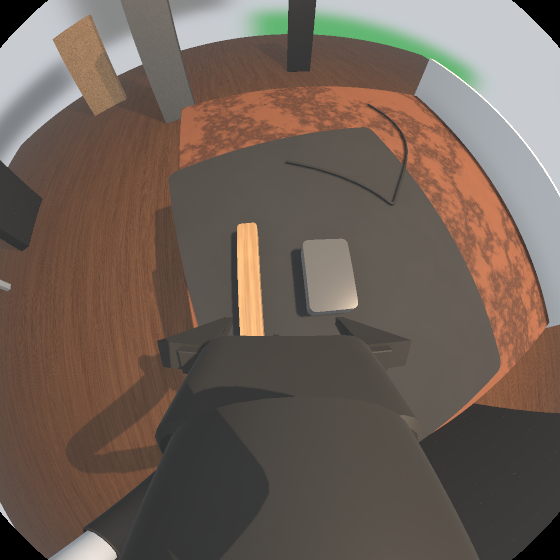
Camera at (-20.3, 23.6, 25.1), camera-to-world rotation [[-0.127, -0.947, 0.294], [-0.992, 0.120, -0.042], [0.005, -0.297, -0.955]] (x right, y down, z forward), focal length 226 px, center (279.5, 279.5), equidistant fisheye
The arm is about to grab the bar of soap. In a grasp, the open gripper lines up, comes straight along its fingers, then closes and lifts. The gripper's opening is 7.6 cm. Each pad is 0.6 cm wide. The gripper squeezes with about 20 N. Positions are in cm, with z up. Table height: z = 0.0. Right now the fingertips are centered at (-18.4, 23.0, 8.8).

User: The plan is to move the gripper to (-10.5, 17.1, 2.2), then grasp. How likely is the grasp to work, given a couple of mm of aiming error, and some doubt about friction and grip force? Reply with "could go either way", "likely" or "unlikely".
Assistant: could go either way
